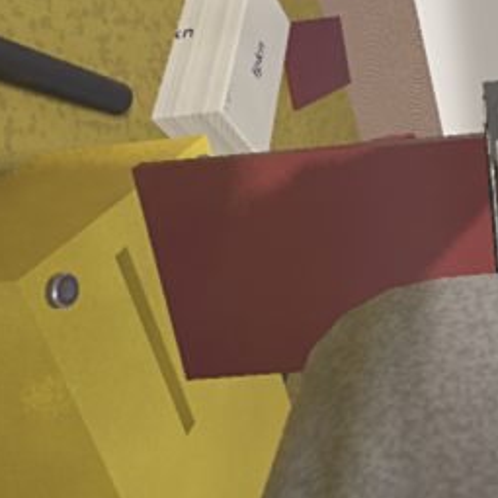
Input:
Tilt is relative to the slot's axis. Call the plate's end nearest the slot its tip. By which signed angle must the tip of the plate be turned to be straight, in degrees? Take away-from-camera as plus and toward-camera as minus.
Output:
+6°
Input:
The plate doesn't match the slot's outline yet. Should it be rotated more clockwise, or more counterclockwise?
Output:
It should be rotated more counterclockwise.
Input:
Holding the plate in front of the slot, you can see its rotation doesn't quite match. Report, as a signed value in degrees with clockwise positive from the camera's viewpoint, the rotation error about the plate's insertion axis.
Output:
+5 degrees
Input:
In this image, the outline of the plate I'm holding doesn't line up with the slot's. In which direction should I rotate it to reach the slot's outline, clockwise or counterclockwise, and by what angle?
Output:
Counterclockwise, 5°.
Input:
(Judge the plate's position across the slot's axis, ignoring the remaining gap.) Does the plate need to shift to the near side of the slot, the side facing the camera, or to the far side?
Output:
far
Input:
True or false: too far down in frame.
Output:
False
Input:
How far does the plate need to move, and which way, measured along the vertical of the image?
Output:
12 mm toward the bottom
